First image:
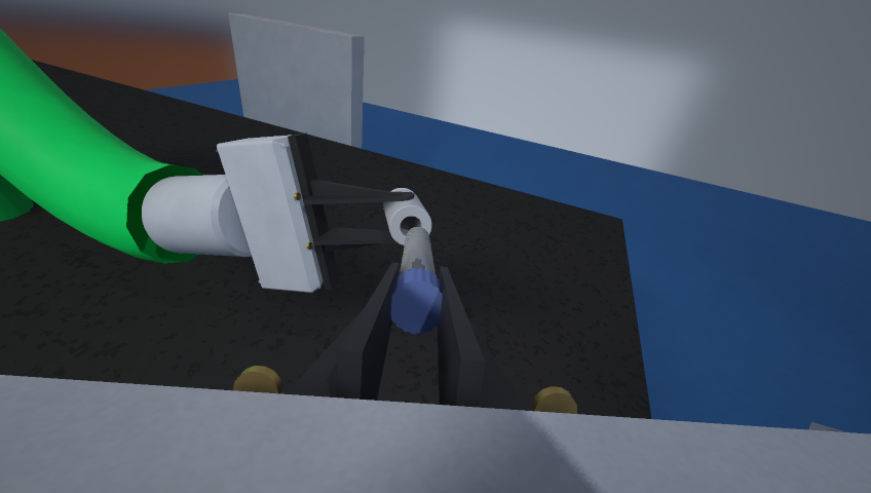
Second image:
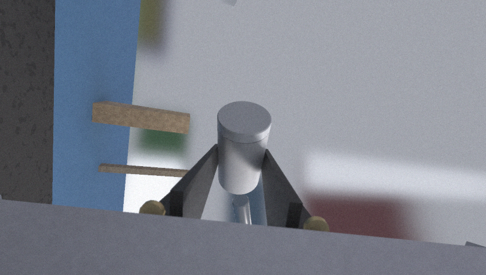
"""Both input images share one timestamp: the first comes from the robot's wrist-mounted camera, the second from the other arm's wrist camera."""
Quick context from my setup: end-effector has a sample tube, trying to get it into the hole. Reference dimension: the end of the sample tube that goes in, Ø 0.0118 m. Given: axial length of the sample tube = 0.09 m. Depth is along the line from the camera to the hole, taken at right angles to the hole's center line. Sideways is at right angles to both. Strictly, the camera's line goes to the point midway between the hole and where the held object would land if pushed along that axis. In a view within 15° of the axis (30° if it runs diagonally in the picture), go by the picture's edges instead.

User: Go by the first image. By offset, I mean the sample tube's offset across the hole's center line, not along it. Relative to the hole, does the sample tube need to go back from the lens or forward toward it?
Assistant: Back from the lens, 2.8 mm.
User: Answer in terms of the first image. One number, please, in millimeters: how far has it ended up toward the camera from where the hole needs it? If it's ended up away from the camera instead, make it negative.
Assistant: +2.8 mm
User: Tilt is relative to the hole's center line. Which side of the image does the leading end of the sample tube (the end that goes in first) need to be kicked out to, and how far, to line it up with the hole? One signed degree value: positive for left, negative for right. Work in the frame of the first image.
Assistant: 5°
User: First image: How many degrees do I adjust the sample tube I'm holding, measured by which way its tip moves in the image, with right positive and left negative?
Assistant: -5°
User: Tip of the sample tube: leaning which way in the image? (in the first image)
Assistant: Right
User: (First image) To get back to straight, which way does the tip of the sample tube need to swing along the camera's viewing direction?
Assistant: Toward the camera
